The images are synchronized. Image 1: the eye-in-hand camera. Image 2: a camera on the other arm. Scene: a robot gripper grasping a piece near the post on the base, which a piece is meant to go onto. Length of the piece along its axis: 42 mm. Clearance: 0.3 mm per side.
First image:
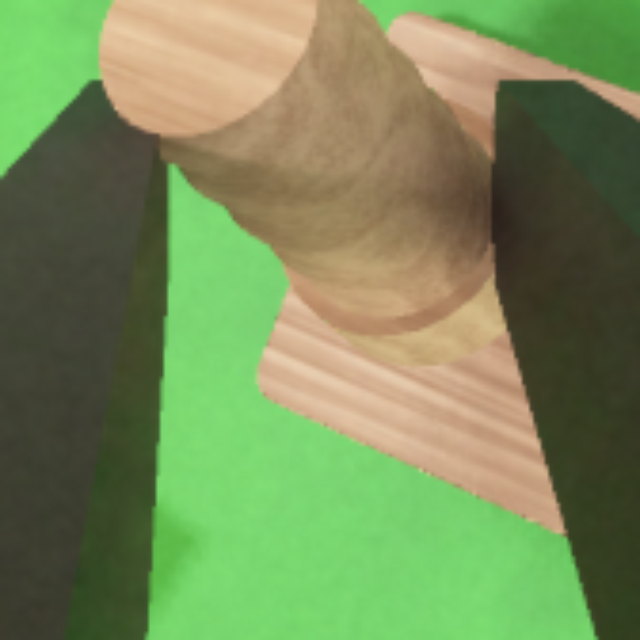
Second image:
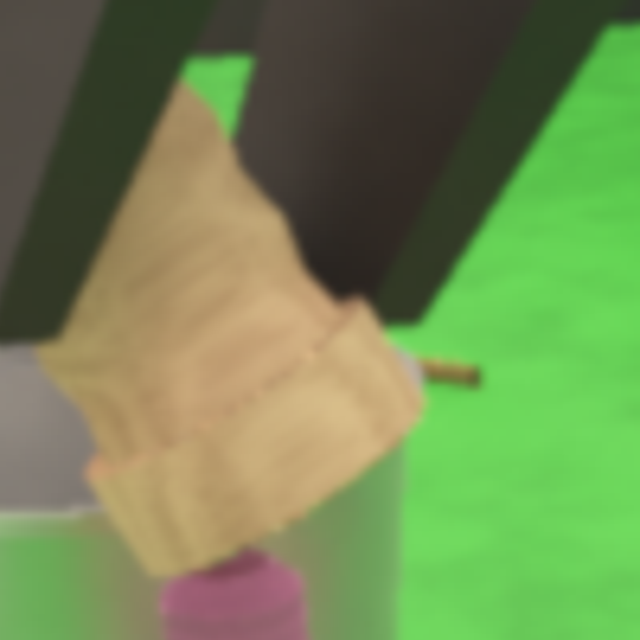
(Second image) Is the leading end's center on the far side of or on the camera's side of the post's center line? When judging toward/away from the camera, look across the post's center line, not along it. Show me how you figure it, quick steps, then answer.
Leading end at (286, 488), post at (228, 562)
Gap along the axis ≈ 5.4 mm
Pushed straight on, it lands at (293, 563)
Its miss has a component of 8.7 px towards the camera
Scale that way ≈ 5.35 px/mm
Offset = 8.7 / 5.35 = 1.6 mm
Answer: camera's side
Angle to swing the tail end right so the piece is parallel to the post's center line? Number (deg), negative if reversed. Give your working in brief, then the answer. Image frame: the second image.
Leading end at (286, 488)
20 mm back along its center line: (124, 235)
If it were straight, that would be at (256, 194)
The difference has a component of 135.9 px left
At about 15.61 px/mm, that's 135.9 / 15.61 = 8.7 mm
Its tail end leans asin(8.7 / 20) = 26° that way, so its leading end points right
Answer: 26
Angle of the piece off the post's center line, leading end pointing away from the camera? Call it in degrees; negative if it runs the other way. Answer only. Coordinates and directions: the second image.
-8
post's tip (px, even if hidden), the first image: (413, 198)
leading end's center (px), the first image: (429, 246)
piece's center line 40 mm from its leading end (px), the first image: (216, 34)
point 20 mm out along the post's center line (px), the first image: (377, 198)
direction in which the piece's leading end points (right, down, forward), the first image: [0.46, 0.50, 0.73]
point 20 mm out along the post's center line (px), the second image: (196, 278)
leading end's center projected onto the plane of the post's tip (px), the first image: (437, 245)
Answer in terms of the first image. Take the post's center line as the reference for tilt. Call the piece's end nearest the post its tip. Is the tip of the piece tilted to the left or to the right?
The tip is tilted to the right.
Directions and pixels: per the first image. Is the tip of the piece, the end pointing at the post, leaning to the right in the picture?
Yes
